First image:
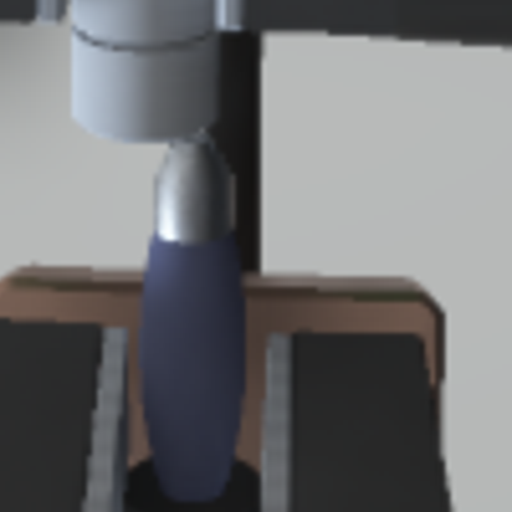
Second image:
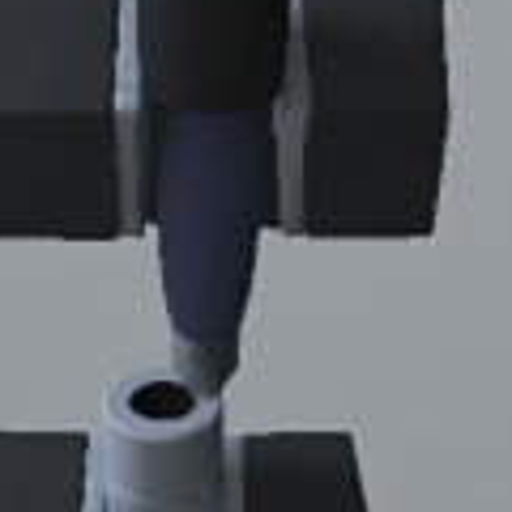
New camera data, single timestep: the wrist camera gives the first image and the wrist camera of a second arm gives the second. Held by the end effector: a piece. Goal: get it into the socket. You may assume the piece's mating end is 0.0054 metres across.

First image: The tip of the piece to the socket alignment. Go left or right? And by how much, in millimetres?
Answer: 3.3 mm left
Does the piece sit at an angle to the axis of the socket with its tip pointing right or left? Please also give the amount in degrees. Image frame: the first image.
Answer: 1° left
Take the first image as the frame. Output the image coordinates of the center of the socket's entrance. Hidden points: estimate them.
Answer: [144, 119]
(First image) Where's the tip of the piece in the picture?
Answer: [193, 137]
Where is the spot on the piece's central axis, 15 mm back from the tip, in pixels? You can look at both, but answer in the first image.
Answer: [193, 329]
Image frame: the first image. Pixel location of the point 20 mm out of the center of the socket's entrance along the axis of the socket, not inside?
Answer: [141, 376]
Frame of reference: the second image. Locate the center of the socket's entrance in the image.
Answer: [163, 400]
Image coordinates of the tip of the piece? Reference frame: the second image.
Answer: [204, 391]
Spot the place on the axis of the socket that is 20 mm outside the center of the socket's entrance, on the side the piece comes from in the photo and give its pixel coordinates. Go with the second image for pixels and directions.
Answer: [160, 190]
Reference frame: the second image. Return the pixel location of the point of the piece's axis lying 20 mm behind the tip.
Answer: [209, 179]
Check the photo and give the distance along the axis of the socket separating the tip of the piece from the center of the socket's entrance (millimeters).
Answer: 1.5
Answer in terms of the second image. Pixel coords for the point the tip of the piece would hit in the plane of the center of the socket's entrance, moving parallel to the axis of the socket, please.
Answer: [204, 406]
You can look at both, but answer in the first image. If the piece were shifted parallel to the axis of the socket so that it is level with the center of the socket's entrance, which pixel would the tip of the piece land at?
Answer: [193, 117]
